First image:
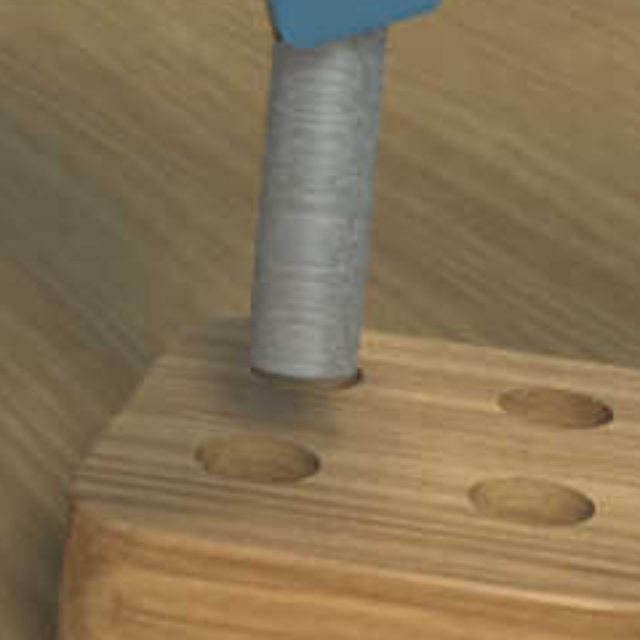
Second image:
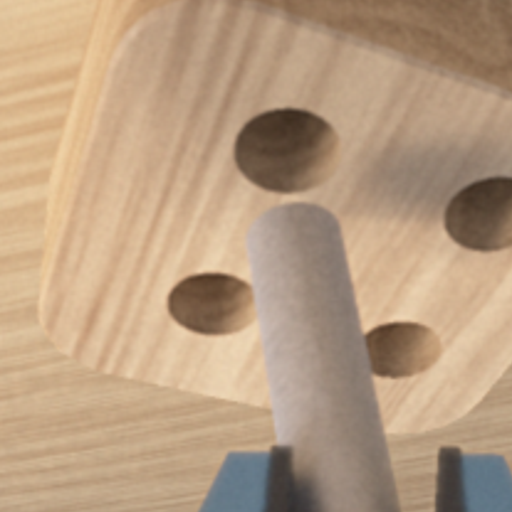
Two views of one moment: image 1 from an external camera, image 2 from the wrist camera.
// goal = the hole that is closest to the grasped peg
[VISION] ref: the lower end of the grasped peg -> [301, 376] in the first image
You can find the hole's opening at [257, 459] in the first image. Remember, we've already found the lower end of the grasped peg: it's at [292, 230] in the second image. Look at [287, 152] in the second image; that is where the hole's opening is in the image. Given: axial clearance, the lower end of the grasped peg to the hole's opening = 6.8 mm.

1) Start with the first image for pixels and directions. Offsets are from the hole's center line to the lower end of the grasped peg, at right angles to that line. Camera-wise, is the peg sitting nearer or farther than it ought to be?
farther

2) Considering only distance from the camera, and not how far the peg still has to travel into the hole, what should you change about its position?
Move it closer to the camera

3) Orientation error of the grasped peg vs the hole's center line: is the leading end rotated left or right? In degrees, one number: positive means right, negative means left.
1

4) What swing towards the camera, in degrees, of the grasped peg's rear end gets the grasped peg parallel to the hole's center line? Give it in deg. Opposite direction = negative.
6

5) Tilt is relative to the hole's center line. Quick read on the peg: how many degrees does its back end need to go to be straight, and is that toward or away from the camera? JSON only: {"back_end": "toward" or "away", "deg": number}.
{"back_end": "toward", "deg": 6}

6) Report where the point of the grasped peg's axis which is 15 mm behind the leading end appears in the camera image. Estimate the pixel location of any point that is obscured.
[317, 186]

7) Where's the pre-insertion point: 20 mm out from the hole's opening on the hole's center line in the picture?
[281, 213]

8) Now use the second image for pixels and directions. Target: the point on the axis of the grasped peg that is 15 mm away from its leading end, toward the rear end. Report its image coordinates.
[316, 359]

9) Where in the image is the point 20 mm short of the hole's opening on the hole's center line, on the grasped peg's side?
[295, 320]

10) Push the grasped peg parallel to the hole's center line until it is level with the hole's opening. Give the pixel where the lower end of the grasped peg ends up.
[289, 176]

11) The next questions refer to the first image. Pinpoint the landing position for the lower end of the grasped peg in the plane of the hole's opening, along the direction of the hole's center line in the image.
[292, 458]

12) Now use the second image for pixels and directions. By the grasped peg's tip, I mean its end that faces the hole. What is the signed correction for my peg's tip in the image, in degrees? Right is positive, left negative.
6°

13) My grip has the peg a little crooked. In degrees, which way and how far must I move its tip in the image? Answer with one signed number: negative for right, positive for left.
-6°
